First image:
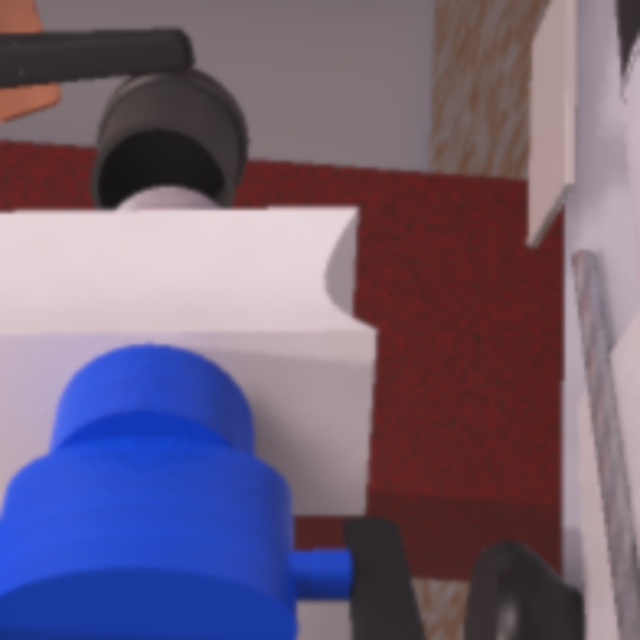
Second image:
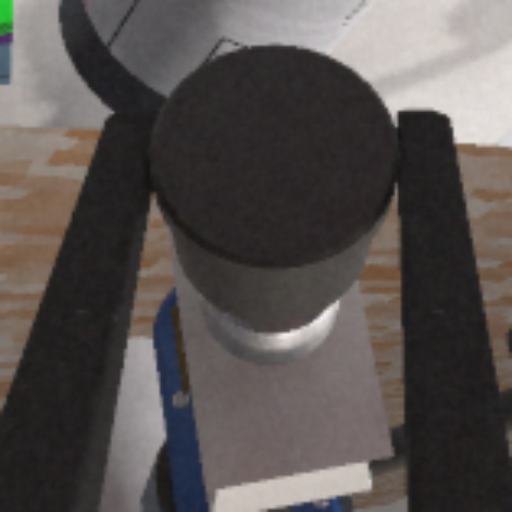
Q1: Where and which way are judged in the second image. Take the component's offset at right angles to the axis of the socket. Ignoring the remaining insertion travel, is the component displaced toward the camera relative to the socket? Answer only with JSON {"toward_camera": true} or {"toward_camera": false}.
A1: {"toward_camera": false}
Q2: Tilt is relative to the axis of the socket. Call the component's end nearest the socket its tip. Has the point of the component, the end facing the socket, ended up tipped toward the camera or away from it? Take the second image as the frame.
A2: Toward the camera
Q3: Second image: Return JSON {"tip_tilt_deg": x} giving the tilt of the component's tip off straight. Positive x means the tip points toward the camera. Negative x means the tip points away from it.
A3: {"tip_tilt_deg": 3}
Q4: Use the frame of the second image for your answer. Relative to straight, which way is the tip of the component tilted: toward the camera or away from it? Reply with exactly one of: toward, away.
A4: toward
